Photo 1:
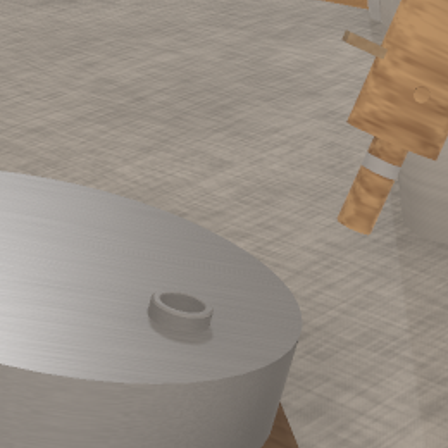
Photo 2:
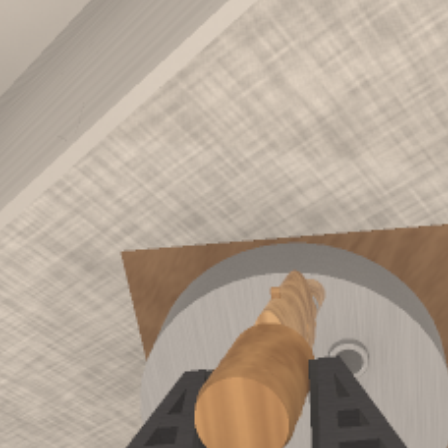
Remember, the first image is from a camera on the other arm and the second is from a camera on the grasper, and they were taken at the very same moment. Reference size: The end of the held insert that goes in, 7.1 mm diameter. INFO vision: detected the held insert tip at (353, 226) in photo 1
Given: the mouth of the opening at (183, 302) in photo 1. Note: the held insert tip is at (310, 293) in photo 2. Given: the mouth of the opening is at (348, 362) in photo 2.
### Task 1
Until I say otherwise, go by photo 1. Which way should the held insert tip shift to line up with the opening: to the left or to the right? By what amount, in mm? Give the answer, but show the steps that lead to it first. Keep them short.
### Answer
Tip at (353, 226), opening at (183, 302)
Gap along the axis ≈ 18.1 mm
Pushed straight in, it lands at (327, 310)
Its miss has a component of 141.2 px to the right
Scale that way ≈ 5.38 px/mm
Offset = 141.2 / 5.38 = 26.2 mm
Answer: left, 26.2 mm
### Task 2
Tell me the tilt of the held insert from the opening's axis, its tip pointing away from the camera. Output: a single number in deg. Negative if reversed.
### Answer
-8
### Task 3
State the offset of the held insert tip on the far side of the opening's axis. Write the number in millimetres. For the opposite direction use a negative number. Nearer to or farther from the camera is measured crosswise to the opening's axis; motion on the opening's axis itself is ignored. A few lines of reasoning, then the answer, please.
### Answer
Photo 1: tip at (353, 226), opening at (183, 302)
Photo 2: tip at (310, 293), opening at (348, 362)
Let g be the gap along the axis, d the offset away from photo 1's camera, and s the offset to the right in photo 1
s ≈ 26.2 mm
In photo 1 it looks 22.0 mm out along the axis: 0.92 g + 0.39 d - 0.02 s = 22.0
In photo 2 it looks -8.6 mm across the axis (right is positive): -0.97 d + 0.23 s = -8.6
Solving: g = 18.1 mm, d = 15.1 mm
Answer: +15.1
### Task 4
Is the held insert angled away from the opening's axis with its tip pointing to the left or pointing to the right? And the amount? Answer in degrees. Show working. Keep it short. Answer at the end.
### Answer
Tip at (353, 226)
30 mm back along its center line: (418, 84)
If it were straight, that would be at (398, 79)
The difference has a component of 21.5 px to the right
At about 5.4 px/mm, that's 21.5 / 5.4 = 4.0 mm
Its back end leans asin(4.0 / 30) = 8° that way, so its tip points to the left
Answer: left, 8 degrees
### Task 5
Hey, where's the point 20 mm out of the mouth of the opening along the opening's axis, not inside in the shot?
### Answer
(209, 201)
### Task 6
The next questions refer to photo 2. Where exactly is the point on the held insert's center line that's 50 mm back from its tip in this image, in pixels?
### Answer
(269, 369)
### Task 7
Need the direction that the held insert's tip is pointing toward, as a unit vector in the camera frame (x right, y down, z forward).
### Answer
[0.16, -0.38, 0.91]
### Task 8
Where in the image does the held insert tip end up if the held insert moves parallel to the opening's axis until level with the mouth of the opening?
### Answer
(313, 263)
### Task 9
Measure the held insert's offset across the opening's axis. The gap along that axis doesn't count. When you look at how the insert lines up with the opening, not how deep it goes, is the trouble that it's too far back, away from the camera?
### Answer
No
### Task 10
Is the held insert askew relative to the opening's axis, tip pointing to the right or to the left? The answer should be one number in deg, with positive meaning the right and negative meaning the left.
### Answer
+6
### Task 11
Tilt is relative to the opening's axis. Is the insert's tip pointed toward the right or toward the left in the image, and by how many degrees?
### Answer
Toward the right, 6°
